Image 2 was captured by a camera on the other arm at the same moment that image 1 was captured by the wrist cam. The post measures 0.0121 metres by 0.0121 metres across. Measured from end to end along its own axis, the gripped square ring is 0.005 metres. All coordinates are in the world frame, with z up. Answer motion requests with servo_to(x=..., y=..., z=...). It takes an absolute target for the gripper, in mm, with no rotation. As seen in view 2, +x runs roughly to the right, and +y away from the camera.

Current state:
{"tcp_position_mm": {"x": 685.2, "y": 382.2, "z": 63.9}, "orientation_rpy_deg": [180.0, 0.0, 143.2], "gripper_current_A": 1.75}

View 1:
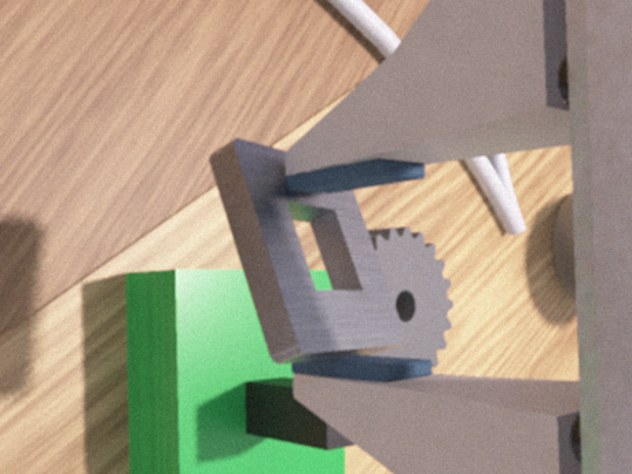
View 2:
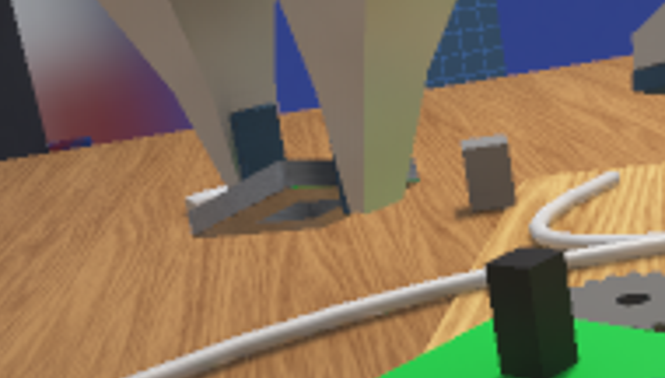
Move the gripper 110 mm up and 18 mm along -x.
servo_to(x=667.2, y=382.2, z=173.9)
